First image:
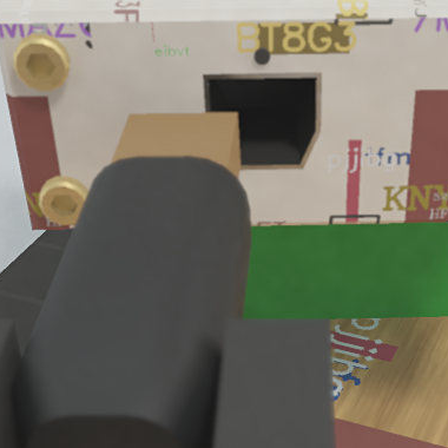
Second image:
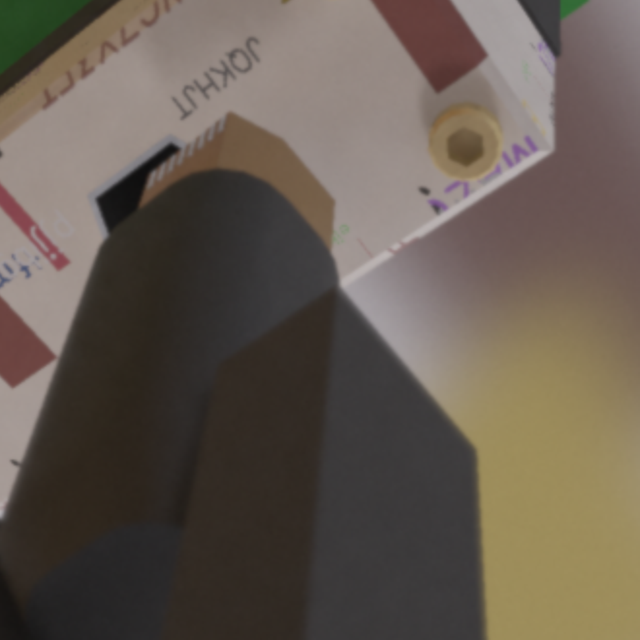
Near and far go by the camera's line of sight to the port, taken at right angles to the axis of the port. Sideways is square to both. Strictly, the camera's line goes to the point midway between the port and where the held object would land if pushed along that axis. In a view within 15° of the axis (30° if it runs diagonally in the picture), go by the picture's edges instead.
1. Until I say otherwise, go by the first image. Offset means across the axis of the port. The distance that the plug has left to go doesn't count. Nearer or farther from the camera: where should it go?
nearer
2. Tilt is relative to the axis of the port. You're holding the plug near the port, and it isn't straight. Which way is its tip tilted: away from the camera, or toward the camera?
away
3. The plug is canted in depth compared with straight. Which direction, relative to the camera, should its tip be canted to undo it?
Toward the camera
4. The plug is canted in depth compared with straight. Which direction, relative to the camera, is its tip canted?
Away from the camera
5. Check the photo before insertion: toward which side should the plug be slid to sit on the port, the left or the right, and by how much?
The right, 9.3 mm
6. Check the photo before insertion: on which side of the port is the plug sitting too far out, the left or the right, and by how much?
The left, 9.3 mm
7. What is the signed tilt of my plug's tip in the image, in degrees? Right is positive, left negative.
4°
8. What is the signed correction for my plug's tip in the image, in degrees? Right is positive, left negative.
-4°
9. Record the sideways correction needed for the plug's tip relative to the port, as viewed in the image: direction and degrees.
Left, 4°
